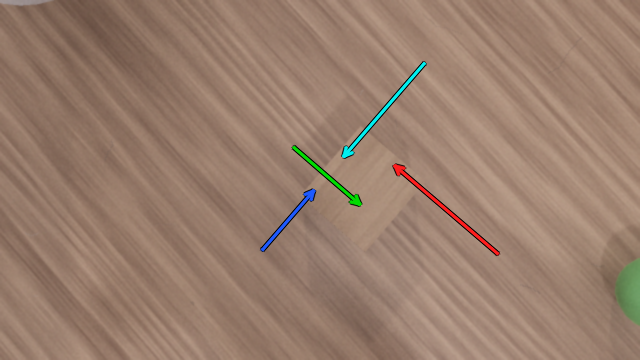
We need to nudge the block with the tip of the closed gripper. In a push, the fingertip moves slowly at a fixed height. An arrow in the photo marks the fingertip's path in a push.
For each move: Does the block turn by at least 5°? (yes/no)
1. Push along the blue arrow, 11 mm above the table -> yes
